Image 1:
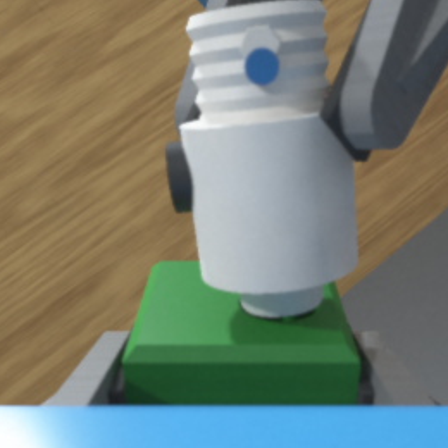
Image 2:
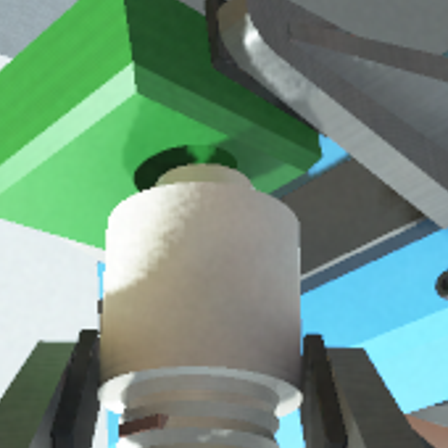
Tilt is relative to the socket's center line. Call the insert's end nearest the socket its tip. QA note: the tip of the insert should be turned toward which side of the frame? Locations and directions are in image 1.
Left
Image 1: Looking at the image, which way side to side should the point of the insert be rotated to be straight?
Left
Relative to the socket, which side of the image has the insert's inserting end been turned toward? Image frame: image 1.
Right
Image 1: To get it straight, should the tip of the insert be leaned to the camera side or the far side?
Lean it 6° to the far side.
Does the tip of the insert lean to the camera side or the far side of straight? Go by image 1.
It leans to the camera side, by 6°.
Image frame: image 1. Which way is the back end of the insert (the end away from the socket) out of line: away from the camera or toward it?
Away from the camera
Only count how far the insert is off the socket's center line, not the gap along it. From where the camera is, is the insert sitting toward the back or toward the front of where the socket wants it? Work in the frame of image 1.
front
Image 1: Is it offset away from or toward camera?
Toward
